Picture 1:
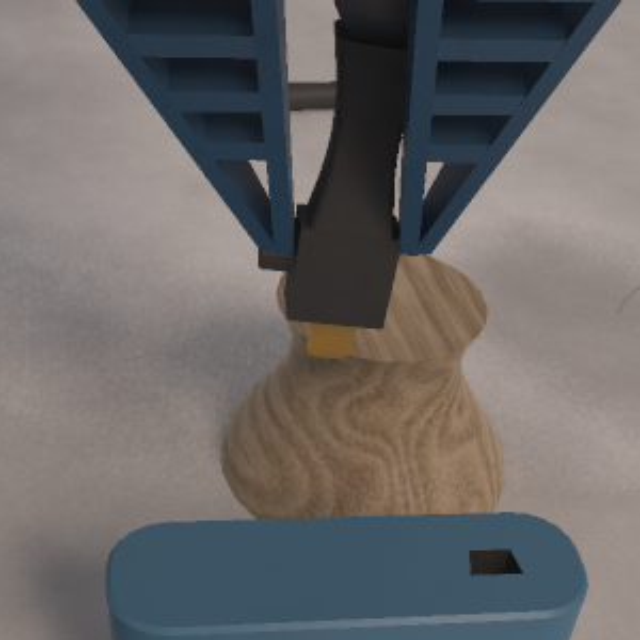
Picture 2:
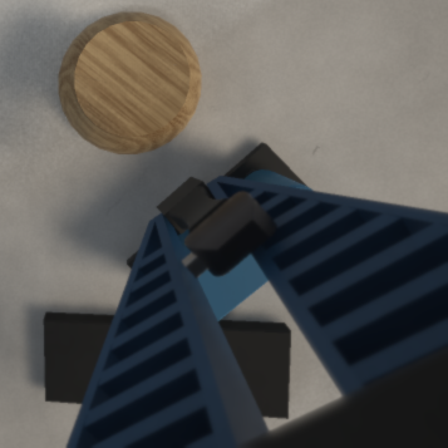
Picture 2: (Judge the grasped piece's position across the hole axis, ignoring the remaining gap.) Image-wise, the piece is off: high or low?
High

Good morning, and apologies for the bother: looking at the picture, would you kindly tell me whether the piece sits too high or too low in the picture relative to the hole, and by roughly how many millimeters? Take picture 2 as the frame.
Too high, by 8.8 mm

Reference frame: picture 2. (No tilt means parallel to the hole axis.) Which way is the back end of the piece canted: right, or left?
It's canted right.

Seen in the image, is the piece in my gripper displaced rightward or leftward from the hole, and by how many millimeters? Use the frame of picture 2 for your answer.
Leftward, 32.2 mm

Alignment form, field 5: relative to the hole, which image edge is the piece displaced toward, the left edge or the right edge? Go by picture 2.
Left edge

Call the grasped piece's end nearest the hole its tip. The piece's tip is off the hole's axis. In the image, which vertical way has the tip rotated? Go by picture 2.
Down

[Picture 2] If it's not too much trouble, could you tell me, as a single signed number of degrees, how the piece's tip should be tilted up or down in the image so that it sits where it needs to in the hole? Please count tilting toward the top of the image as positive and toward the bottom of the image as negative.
+4°

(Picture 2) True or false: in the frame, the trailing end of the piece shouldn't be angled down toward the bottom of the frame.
False
